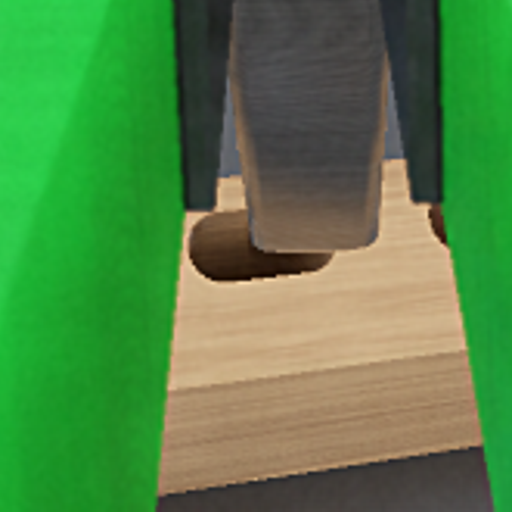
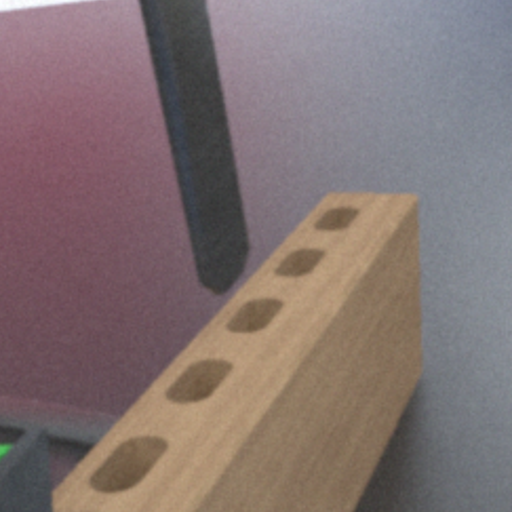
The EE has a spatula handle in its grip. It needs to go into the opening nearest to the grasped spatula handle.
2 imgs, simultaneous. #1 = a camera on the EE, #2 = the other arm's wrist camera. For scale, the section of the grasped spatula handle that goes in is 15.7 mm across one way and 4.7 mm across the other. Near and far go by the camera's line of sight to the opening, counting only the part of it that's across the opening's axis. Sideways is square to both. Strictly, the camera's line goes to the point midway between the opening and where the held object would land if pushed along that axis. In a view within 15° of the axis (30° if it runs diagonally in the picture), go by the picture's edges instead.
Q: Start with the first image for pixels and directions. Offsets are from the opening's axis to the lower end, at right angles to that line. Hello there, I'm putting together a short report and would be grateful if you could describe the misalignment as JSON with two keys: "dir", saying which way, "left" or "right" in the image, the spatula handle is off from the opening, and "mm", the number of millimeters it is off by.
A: {"dir": "right", "mm": 5.8}
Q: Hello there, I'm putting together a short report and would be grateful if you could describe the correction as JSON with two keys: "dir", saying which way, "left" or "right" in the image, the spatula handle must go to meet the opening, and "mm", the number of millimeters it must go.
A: {"dir": "left", "mm": 5.8}
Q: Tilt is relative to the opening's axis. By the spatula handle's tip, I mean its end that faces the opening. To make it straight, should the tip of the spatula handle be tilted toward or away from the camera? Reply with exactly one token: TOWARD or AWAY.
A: TOWARD
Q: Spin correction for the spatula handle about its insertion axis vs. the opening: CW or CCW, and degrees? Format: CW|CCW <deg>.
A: CCW 9
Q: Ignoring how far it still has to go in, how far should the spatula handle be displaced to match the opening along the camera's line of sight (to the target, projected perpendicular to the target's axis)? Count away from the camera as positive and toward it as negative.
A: +5.8 mm
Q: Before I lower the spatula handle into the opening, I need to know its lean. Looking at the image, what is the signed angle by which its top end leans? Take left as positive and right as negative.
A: 10°
